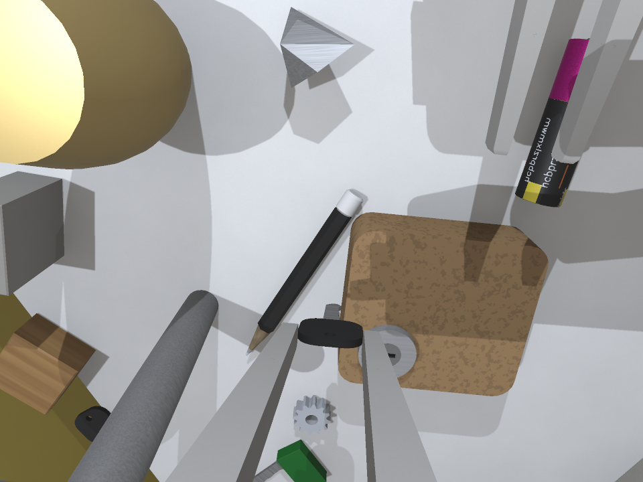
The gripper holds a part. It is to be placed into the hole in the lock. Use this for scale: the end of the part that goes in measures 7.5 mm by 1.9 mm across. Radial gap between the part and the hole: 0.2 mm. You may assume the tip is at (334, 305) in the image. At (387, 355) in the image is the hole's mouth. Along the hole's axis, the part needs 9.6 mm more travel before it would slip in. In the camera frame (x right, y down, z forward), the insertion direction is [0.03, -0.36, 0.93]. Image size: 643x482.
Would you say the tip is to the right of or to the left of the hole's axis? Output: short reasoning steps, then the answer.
Tip at (334, 305), hole at (387, 355)
Gap along the axis ≈ 9.6 mm
Pushed straight in, it lands at (334, 295)
Its miss has a component of 46.5 px left
Scale that way ≈ 2.1 px/mm
Offset = 46.5 / 2.1 = 22.1 mm
Final answer: left
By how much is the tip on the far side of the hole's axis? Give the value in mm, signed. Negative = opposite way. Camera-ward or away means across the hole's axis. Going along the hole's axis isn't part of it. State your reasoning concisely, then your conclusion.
Tip at (334, 305), hole at (387, 355)
Gap along the axis ≈ 9.6 mm
Pushed straight in, it lands at (334, 295)
Its miss has a component of 63.9 px to the near side
Scale that way ≈ 1.82 px/mm
Offset = 63.9 / 1.82 = 35.1 mm
Final answer: -35.1
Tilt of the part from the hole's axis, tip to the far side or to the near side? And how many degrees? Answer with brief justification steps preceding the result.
If it were straight, the part would be seen about 29° from end-on
It's seen about 15° from end-on
Its back end leans 29 - 15 = 14° to the near side, so its tip points to the far side
Final answer: far side, 14 deg
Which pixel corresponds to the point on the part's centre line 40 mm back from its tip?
(330, 334)
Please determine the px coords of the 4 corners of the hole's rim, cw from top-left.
(379, 352), (395, 354), (394, 358), (378, 356)
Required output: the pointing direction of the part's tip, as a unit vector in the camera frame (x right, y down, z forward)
[0.07, -0.13, 0.99]
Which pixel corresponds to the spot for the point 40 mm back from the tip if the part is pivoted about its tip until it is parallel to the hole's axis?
(334, 357)
